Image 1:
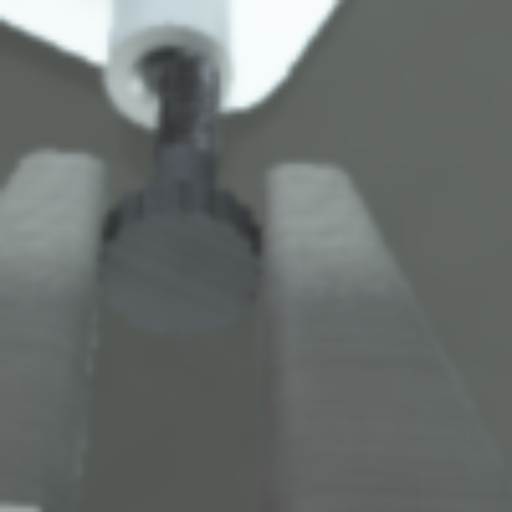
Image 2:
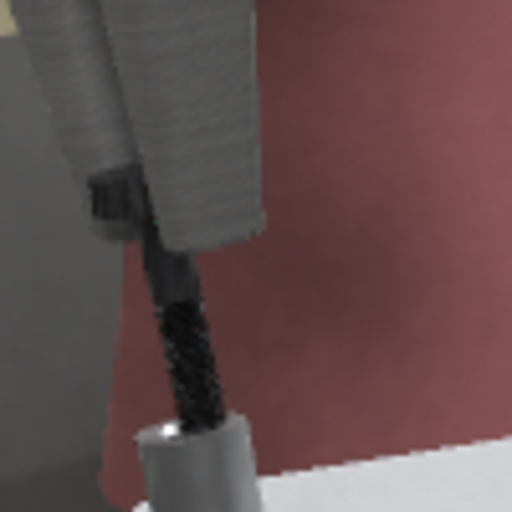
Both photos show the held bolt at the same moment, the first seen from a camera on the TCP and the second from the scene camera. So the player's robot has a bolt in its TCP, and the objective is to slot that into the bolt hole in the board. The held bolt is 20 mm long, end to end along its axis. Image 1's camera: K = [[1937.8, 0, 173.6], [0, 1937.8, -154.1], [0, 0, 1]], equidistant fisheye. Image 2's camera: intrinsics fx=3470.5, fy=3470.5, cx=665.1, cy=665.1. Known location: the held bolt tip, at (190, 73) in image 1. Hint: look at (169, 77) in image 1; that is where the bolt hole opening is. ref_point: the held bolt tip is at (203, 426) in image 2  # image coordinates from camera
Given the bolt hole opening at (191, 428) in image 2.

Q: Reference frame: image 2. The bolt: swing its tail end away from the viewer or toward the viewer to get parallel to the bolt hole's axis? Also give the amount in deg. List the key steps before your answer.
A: If it were straight, the bolt would be seen about 78° from end-on
It's seen about 79° from end-on
Its tail end leans 79 - 78 = 1° away from the viewer, so its tip points toward the viewer
=> 1° toward
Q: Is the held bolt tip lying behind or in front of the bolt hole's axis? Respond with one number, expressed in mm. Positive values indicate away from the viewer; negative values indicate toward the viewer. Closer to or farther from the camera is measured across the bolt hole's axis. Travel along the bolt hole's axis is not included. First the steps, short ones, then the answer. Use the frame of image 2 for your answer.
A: Image 2: tip at (203, 426), bolt hole at (191, 428)
Image 1: tip at (190, 73), bolt hole at (169, 77)
Let g be the gap along the axis, d the offset away from image 2's camera, and s the offset to the right in image 2
s ≈ 1.0 mm
In image 2 it looks 0.0 mm out along the axis: 0.98 g + 0.21 d = 0.0
In image 1 it looks 1.3 mm across the axis (right is positive): -0.93 d + 0.37 s = 1.3
Solving: g = 0.2 mm, d = -1.0 mm
=> -1.0
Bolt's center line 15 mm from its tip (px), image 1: (182, 219)
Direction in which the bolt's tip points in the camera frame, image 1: [0.04, -0.48, 0.88]
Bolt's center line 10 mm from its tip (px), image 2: (176, 298)
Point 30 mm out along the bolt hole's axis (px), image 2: (115, 37)
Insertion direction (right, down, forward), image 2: [0.15, 0.94, 0.30]
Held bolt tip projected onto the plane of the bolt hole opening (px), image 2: (204, 428)
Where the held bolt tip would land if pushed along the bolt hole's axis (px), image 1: (190, 72)
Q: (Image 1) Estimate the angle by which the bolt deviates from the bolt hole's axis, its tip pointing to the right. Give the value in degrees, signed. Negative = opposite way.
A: 1
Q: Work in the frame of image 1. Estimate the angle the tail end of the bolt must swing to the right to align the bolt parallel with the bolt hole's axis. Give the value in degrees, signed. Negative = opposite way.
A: 1
